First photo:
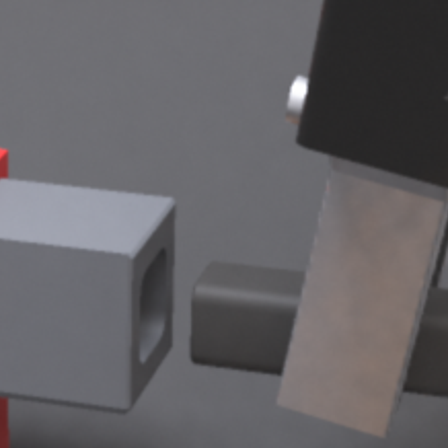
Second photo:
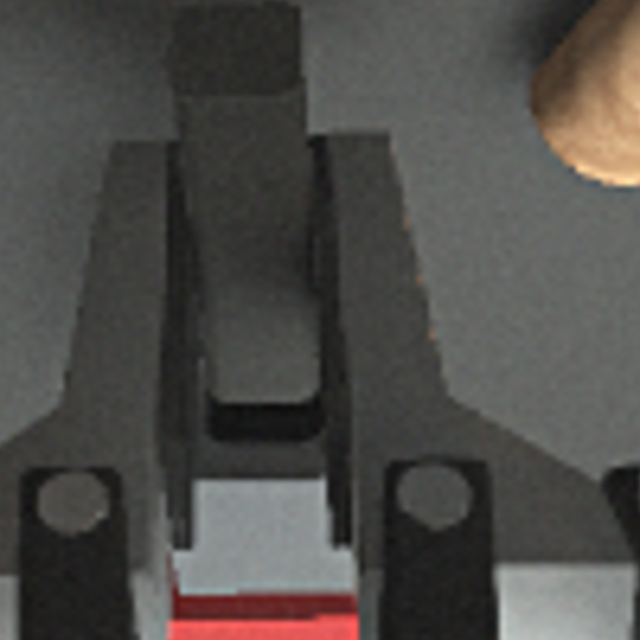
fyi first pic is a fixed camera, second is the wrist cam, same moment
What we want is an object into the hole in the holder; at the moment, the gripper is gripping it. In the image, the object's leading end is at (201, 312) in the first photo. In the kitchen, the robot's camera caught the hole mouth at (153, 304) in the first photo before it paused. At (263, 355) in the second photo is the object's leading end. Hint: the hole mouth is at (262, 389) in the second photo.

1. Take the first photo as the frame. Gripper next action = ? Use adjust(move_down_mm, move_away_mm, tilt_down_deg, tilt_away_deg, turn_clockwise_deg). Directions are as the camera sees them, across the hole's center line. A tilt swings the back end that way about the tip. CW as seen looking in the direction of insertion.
adjust(-0.1, 0.3, 0, 0, 0)

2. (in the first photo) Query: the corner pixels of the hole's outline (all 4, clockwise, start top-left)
(167, 240), (165, 331), (138, 370), (140, 276)

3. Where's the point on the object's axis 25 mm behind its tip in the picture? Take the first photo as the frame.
(423, 340)

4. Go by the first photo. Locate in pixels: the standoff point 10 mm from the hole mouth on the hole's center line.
(239, 315)

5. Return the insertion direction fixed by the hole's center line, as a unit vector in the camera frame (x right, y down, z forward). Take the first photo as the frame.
[-0.95, -0.11, 0.30]

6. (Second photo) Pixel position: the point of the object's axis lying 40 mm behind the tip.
(238, 62)

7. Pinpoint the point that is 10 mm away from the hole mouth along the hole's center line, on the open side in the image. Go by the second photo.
(257, 329)

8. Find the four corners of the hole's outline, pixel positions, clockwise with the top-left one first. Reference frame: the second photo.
(202, 338), (320, 335), (326, 443), (202, 445)

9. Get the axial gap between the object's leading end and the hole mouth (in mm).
6 mm

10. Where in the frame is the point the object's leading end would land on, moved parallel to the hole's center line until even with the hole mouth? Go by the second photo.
(266, 389)

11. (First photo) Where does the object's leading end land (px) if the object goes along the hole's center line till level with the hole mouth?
(152, 305)
